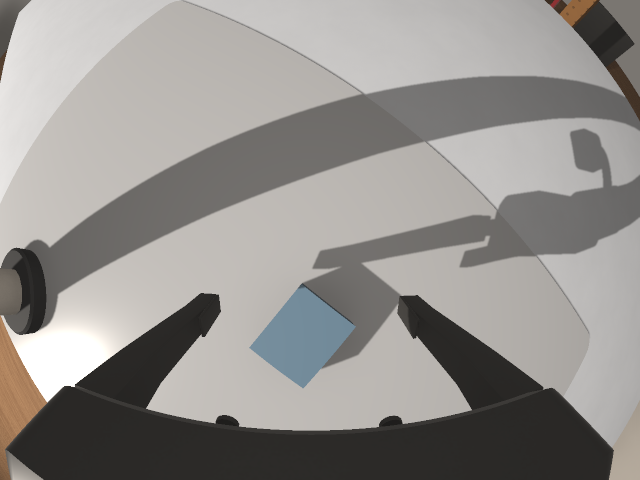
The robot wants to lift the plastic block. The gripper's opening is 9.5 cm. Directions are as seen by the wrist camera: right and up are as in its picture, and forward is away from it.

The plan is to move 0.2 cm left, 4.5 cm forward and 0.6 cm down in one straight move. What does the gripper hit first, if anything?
The table
